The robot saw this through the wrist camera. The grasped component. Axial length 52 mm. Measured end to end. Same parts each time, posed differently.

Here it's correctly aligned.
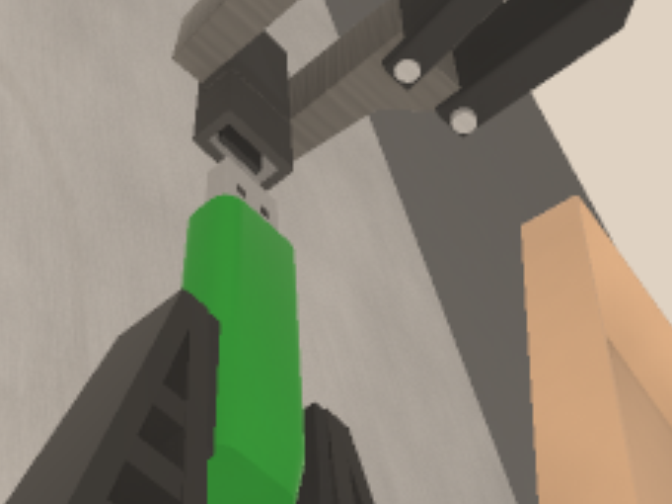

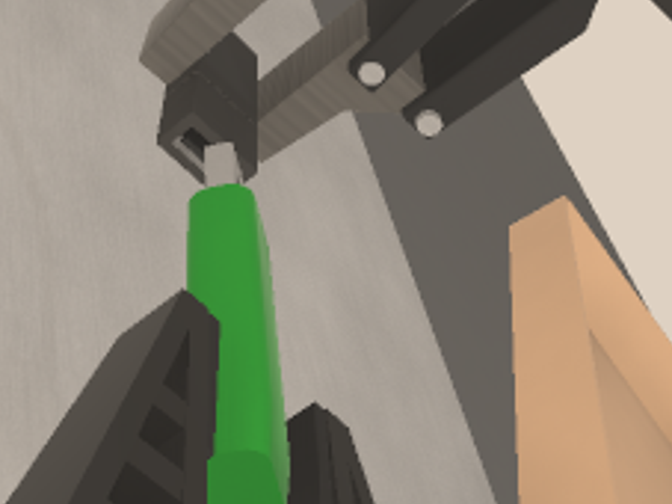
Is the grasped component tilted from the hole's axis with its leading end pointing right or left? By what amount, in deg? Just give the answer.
left, 4°

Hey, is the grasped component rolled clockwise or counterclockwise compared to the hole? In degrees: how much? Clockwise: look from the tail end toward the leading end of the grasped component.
clockwise, 31°

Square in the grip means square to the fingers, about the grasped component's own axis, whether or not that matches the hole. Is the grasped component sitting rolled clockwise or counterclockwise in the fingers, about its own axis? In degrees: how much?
clockwise, 31°

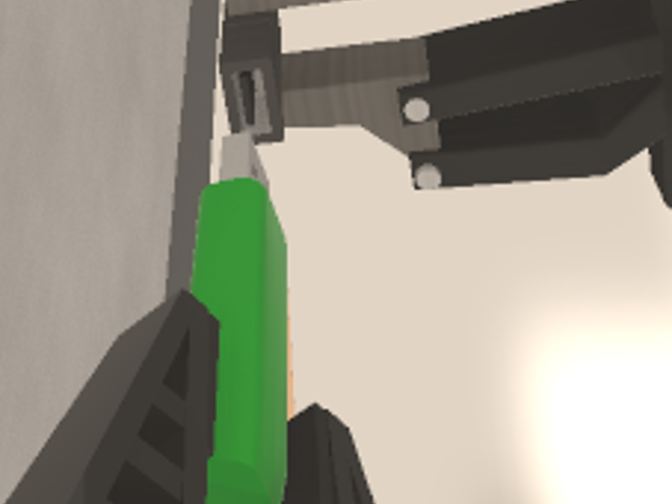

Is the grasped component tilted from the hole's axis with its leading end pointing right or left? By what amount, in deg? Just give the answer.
right, 1°

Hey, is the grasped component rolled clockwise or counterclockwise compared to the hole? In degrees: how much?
counterclockwise, 8°

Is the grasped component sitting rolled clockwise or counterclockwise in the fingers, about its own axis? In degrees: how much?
clockwise, 27°
